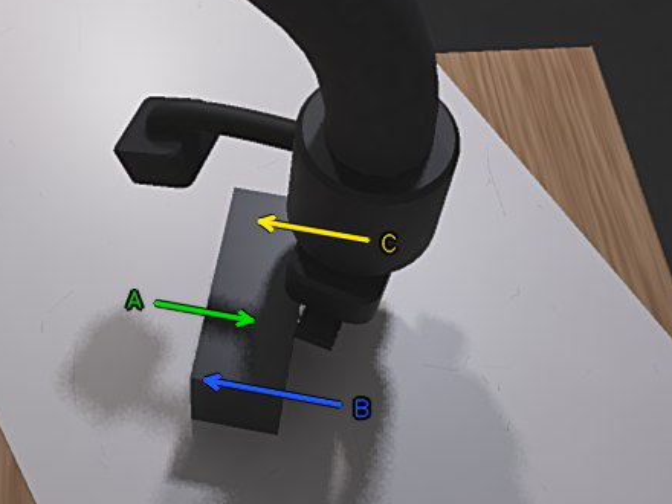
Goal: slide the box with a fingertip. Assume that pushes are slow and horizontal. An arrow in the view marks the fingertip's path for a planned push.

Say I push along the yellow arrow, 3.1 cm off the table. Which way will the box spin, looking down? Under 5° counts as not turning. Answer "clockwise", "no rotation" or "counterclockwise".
counterclockwise

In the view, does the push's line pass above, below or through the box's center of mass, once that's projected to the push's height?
Above it

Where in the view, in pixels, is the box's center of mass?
[255, 308]
